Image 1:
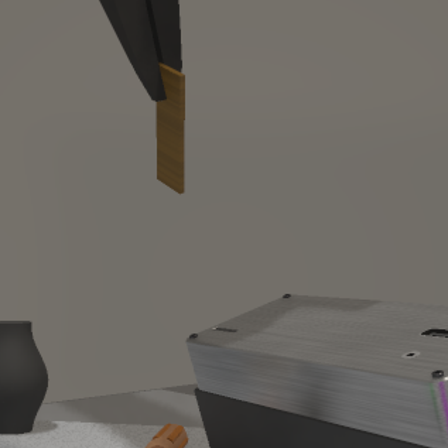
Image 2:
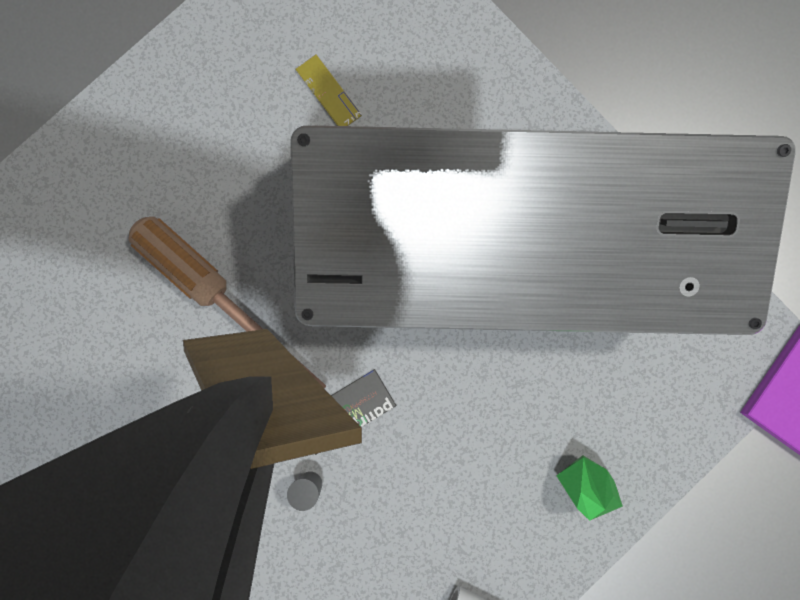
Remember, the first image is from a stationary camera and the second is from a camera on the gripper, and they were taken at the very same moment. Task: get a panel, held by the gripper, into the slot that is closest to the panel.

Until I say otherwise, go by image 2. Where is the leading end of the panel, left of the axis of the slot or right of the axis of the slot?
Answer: left
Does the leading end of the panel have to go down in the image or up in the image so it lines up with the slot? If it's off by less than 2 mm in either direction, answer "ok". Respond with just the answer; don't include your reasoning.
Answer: ok
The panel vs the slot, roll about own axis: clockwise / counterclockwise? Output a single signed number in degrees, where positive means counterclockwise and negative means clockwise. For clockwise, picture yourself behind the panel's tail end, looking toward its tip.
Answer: 1
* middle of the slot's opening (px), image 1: [225, 329]
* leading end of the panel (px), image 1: [170, 186]
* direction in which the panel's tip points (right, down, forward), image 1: [-0.03, 0.83, 0.56]
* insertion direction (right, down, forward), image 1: [0.25, 0.95, 0.20]
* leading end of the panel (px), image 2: [226, 339]
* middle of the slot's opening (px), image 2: [334, 279]
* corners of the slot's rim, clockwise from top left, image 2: [306, 274], [362, 275], [362, 284], [306, 283]
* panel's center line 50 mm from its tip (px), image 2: [274, 408]
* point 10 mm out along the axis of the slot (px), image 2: [331, 284]
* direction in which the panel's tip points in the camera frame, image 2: [-0.46, -0.22, 0.86]
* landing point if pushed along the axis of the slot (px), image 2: [288, 276]
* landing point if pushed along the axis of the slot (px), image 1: [208, 326]
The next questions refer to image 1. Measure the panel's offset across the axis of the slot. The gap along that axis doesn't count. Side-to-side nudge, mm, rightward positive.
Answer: 8.8 mm
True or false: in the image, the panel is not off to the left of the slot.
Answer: False
